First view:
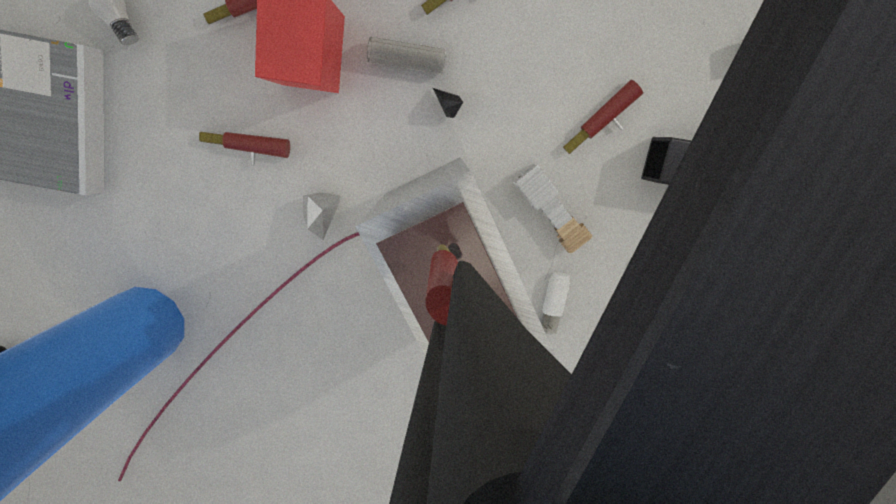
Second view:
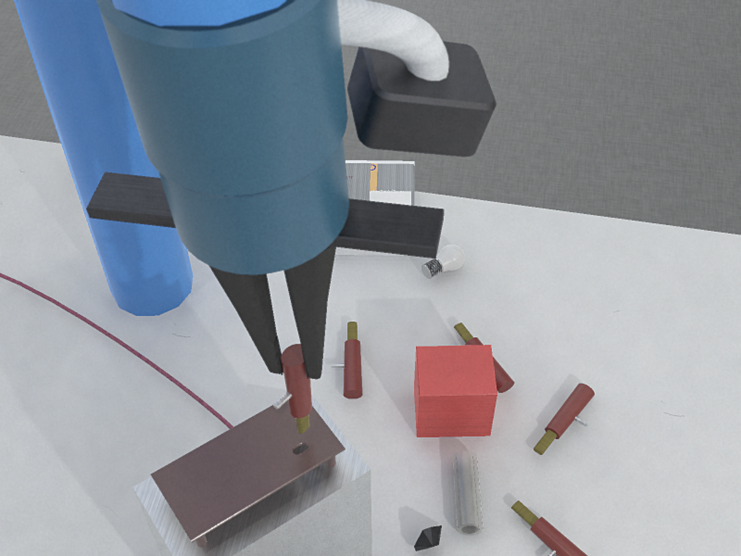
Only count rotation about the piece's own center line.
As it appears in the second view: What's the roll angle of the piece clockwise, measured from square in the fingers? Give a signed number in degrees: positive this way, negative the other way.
29.8
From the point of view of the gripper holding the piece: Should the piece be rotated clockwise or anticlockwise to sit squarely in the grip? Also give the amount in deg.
anticlockwise, 29.8°
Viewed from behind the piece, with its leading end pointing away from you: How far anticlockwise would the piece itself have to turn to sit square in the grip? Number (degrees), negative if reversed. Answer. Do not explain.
29.8
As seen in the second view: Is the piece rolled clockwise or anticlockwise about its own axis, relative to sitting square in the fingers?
clockwise
